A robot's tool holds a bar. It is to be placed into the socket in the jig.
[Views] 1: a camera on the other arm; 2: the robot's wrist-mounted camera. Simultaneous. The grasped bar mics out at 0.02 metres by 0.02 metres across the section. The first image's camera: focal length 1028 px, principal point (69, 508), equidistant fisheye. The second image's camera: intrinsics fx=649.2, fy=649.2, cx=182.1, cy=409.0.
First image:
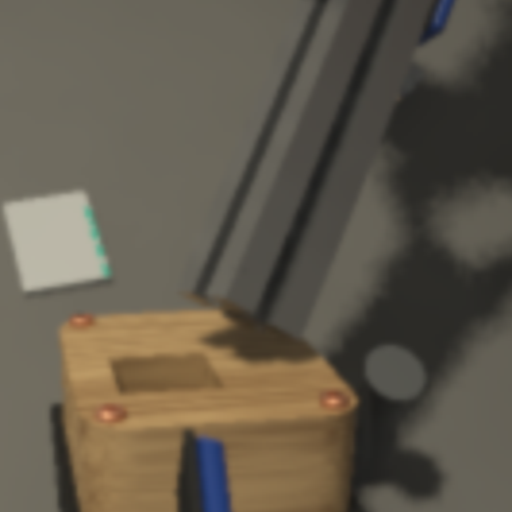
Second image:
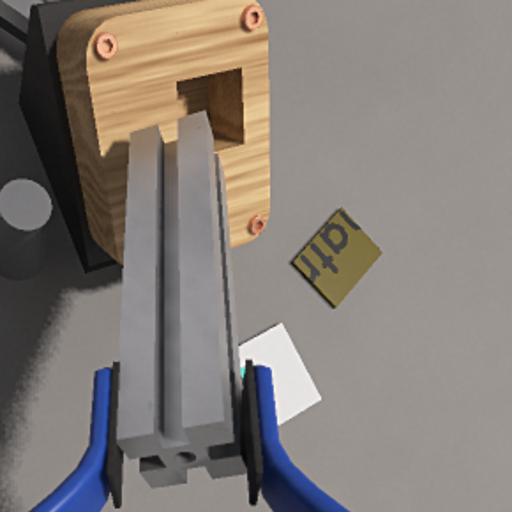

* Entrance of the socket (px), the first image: (164, 372)
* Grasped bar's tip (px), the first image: (236, 315)
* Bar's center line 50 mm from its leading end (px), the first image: (324, 102)
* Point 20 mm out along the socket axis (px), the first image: (163, 274)
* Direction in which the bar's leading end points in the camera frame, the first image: [-0.39, 0.92, 0.09]
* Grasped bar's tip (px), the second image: (179, 154)
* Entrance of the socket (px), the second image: (212, 114)
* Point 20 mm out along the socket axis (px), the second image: (251, 129)
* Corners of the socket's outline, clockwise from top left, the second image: (176, 81), (242, 67), (244, 144), (183, 160)
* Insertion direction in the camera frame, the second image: [-0.46, -0.51, 0.72]
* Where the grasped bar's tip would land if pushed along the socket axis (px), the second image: (163, 146)
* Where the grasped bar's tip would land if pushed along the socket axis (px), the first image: (236, 359)
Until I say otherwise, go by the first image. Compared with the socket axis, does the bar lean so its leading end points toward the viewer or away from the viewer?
Toward
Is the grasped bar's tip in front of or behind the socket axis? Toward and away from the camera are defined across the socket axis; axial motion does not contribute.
Behind
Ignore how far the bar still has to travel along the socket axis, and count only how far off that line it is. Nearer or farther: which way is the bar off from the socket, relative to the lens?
Farther
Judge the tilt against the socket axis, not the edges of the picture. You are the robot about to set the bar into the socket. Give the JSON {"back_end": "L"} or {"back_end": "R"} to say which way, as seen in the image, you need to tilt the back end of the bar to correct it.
{"back_end": "L"}
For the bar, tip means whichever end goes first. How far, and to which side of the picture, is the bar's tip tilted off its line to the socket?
23° to the left
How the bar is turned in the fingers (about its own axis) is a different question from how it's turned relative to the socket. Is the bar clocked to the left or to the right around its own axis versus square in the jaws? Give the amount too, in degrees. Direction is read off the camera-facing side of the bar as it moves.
Right, 16°
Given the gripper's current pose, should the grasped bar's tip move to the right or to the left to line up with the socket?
Left
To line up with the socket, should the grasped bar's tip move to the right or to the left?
Left
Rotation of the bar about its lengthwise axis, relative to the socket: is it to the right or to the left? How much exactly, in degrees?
Right, 16°
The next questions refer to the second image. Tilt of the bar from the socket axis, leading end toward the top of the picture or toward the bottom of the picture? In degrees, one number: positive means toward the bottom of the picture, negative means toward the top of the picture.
-30
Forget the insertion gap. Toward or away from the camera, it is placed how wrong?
Too much toward the camera
